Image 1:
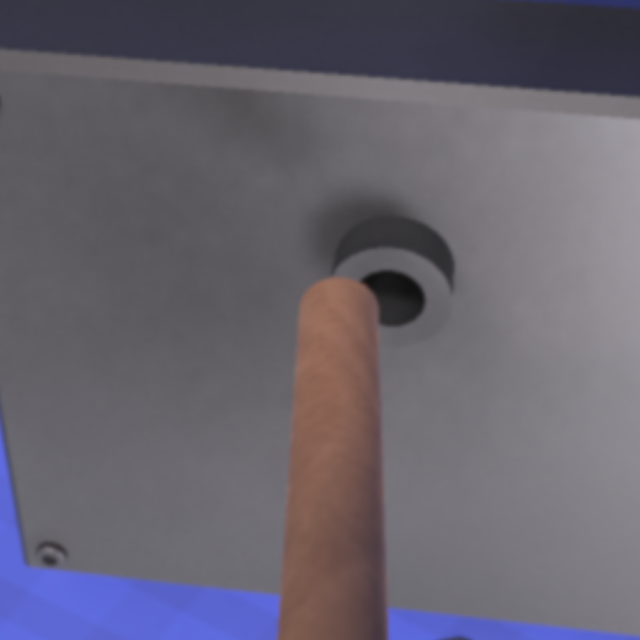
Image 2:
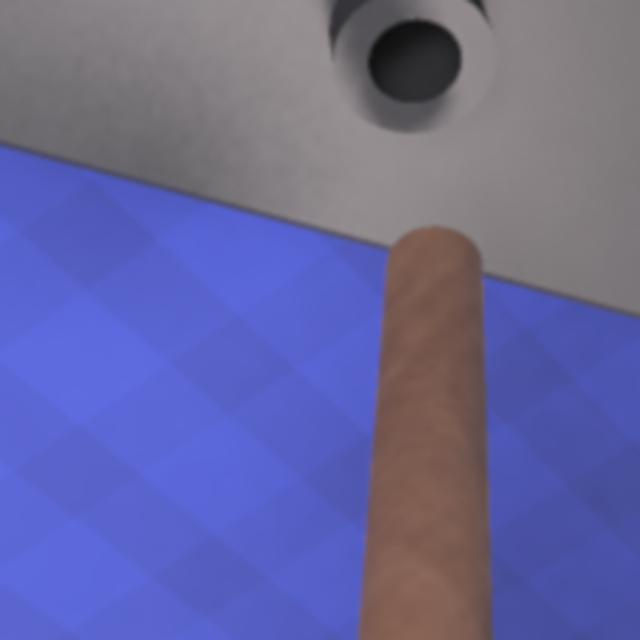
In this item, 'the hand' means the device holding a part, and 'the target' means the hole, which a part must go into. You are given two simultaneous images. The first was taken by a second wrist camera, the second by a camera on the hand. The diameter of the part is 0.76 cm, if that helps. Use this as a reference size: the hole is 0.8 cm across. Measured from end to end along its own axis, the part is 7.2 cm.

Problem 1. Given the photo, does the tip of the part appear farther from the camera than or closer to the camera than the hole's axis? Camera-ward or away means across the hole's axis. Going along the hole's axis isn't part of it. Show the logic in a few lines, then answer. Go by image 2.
Image 2: tip at [434, 266], hole at [415, 61]
Image 1: tip at [338, 310], hole at [389, 298]
Let g be the gap along the axis, d the offset away from image 2's camera, and s the offset to the right in image 2
s ≈ -1.7 mm
In image 2 it looks 15.9 mm out along the axis: 0.47 g + 0.88 d + 0.01 s = 15.9
In image 1 it looks 1.8 mm out along the axis: 0.63 g - 0.63 d + 0.46 s = 1.8
Solving: g = 14.5 mm, d = 10.4 mm
Answer: farther
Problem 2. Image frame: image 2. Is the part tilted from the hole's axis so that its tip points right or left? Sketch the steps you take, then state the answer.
Tip at [434, 266]
30 mm back along its center line: [427, 567]
If it were straight, that would be at [491, 565]
The difference has a component of 62.9 px left
At about 17.05 px/mm, that's 62.9 / 17.05 = 3.7 mm
Its tail end leans asin(3.7 / 30) = 7° that way, so its tip points right
Answer: right
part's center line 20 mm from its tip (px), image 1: [336, 461]
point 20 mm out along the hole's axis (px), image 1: [371, 430]
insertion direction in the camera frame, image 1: [0.11, -0.49, 0.86]
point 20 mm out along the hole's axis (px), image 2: [443, 190]
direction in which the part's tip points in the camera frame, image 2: [-0.01, -0.46, 0.89]
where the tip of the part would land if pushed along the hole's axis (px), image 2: [416, 168]
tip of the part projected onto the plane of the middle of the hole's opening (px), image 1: [356, 223]
